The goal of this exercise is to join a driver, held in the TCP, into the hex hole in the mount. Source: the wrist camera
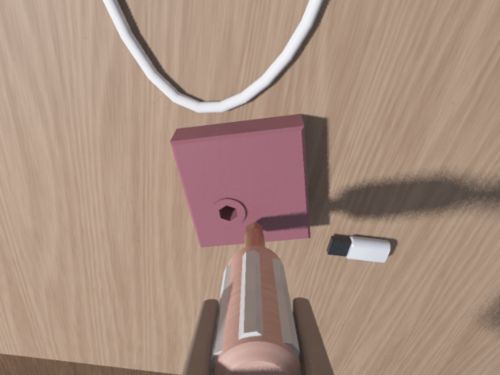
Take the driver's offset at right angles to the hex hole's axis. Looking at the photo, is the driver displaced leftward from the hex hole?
No
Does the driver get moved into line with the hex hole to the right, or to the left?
left
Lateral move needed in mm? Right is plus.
-14.5 mm
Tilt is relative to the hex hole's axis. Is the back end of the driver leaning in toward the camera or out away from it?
toward
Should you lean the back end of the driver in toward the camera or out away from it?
away
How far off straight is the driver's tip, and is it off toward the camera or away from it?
17.3°, away from the camera
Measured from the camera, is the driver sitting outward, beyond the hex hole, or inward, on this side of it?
Outward
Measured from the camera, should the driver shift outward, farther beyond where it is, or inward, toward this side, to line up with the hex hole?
Inward
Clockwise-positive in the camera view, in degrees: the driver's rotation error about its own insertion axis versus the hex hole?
6.3°
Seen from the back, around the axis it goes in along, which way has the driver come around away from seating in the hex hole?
Clockwise
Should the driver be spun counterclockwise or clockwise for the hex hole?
Counterclockwise
